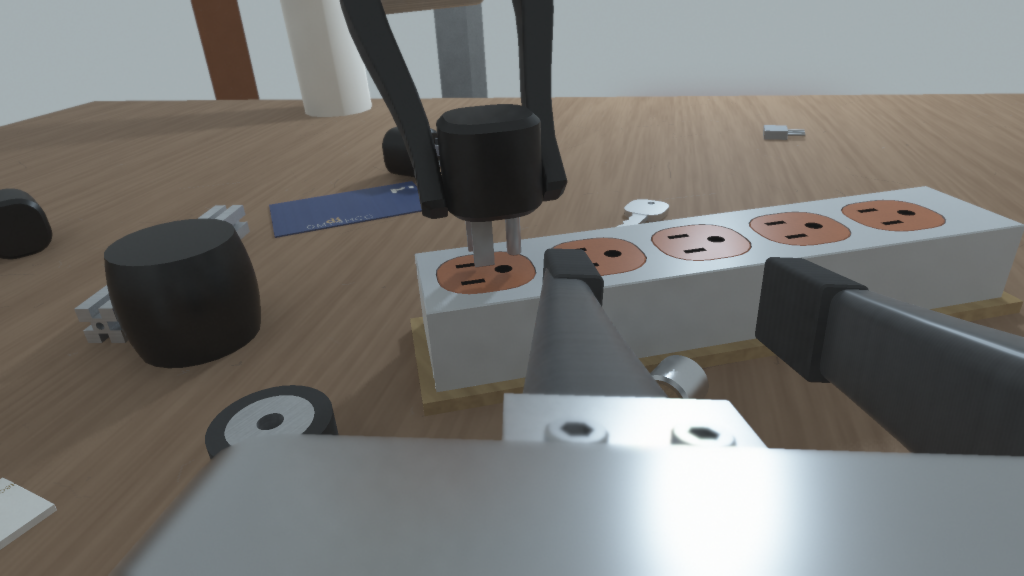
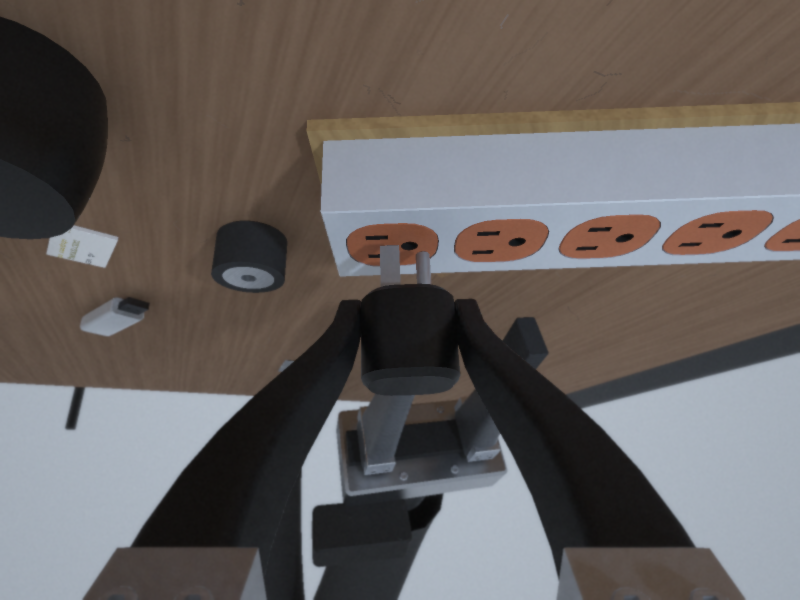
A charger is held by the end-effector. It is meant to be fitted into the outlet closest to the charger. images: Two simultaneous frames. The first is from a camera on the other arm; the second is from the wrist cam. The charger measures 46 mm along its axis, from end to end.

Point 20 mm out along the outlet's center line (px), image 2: (394, 299)
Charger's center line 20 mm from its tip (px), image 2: (407, 308)
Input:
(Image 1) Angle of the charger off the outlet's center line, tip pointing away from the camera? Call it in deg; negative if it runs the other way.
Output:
0
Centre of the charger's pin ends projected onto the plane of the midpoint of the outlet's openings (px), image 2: (404, 243)
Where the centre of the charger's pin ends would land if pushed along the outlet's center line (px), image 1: (497, 267)
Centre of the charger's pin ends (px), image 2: (405, 254)
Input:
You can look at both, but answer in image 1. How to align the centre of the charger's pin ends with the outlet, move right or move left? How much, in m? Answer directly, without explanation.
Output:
0.0039 m left
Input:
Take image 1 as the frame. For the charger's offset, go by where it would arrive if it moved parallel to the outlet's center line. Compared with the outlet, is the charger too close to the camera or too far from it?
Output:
Too far
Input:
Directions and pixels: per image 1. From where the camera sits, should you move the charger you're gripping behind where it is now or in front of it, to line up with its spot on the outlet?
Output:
In front
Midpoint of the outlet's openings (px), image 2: (392, 246)
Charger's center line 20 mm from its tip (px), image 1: (492, 197)
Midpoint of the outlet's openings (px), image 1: (485, 271)
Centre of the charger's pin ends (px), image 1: (496, 255)
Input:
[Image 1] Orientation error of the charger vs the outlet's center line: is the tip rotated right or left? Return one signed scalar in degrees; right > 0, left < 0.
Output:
0
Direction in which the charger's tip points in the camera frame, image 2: [-0.03, -0.92, 0.40]
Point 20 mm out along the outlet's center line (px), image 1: (481, 213)
